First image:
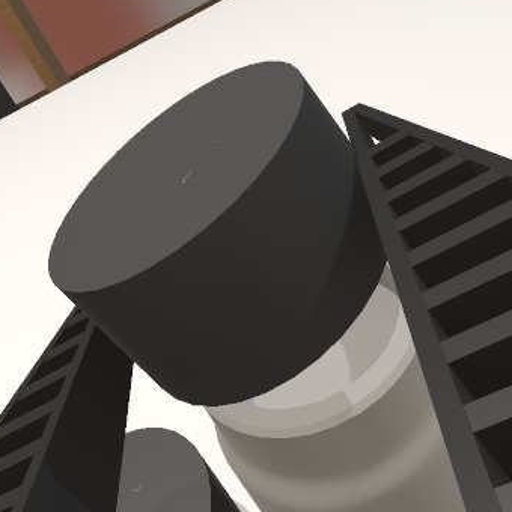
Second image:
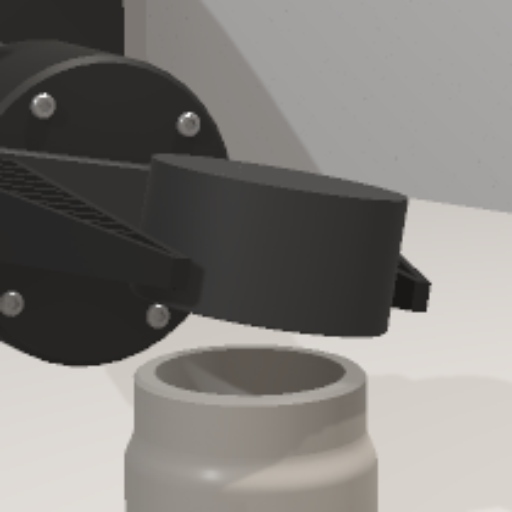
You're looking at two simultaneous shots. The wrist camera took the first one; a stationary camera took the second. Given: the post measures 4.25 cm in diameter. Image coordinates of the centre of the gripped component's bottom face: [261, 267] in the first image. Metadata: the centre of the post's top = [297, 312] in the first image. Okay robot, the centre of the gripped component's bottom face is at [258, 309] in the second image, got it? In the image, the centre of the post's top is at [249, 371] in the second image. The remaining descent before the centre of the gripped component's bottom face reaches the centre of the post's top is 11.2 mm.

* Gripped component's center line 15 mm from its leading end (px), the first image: [207, 204]
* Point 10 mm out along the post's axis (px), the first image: [274, 270]
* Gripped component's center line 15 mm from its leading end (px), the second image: [271, 228]
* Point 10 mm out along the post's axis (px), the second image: [249, 317]
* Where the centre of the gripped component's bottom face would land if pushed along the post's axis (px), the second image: [258, 370]
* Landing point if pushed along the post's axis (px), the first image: [287, 315]
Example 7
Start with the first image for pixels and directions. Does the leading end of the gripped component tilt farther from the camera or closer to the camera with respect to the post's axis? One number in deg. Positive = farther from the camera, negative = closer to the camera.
-3
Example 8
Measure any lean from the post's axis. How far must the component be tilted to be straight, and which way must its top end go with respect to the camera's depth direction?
3 degrees, top end toward the camera
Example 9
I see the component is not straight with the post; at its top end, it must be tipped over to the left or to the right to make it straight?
It must be tipped to the right.
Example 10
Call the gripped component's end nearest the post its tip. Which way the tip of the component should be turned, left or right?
It should be turned to the left.
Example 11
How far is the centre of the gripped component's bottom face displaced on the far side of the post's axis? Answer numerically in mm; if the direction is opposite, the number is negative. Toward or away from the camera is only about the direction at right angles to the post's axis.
1
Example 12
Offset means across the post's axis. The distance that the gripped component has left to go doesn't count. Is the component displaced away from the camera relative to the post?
Yes
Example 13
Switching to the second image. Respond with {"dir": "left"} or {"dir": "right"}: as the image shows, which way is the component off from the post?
{"dir": "right"}
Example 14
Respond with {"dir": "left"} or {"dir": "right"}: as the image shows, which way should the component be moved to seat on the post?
{"dir": "left"}
